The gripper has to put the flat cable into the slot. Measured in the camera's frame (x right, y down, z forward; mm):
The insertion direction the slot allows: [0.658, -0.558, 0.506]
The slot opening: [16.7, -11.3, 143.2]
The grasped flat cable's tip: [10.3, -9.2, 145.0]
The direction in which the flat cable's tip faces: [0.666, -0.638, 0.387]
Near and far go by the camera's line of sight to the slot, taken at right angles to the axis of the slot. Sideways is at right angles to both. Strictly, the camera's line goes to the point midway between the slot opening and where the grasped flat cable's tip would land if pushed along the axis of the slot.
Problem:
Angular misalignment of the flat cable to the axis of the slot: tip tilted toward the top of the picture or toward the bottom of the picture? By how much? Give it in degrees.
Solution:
up, 3°
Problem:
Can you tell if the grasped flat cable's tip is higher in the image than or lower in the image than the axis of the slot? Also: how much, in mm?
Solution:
higher, 2 mm
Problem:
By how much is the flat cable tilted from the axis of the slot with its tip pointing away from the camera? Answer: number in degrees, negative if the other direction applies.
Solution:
-8
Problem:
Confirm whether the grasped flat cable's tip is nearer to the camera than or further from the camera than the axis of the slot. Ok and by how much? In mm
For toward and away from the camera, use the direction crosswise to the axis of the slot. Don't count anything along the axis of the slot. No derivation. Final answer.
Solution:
further, 5 mm
